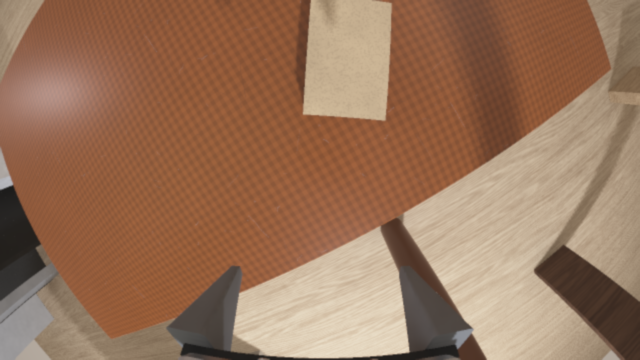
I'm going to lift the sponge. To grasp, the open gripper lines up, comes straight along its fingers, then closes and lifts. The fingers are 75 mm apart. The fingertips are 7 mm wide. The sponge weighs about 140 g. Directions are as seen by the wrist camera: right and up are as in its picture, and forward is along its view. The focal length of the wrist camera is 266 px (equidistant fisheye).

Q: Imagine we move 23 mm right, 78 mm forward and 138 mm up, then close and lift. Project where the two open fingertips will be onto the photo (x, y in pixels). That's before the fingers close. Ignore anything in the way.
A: (301, 60) and (394, 62)

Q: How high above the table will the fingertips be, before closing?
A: 21 mm

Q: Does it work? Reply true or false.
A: true

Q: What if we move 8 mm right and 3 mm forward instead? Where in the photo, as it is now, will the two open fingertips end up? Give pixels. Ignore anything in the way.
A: (259, 268) and (413, 266)

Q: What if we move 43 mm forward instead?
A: (260, 248) and (379, 248)

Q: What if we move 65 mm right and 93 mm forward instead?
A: (353, 233) and (439, 229)

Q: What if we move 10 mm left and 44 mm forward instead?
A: (245, 247) and (364, 248)
